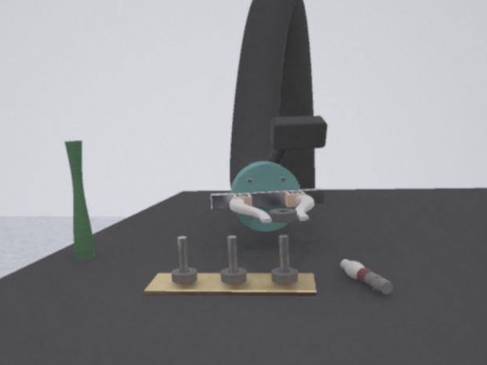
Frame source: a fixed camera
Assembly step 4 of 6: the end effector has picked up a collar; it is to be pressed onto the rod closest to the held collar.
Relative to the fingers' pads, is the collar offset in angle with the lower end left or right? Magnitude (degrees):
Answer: 0.0°
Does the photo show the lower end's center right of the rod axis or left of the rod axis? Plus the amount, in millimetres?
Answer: 0.0 mm
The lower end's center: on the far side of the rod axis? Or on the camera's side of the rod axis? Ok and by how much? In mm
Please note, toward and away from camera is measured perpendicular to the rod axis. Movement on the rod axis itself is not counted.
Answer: Unclear from this view: somewhere between 6.0 mm to the camera's side and 9.0 mm to the far side. A closer look or another angle would help.
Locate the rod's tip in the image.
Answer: (283, 236)
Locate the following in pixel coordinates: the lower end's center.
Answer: (283, 220)
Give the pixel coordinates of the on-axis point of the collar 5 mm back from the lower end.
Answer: (283, 214)
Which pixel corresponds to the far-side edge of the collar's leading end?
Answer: (283, 217)
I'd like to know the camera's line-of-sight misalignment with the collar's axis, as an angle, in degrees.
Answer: 78.1°
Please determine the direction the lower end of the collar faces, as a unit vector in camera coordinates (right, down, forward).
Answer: [0.05, 0.98, 0.19]
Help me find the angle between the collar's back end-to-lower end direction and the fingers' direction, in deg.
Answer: 90.0°
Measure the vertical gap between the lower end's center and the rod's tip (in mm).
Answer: 13.6 mm
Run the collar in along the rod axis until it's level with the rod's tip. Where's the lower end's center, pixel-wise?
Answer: (283, 236)
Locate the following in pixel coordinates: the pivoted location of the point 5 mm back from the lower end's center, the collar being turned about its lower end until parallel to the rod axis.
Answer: (283, 214)
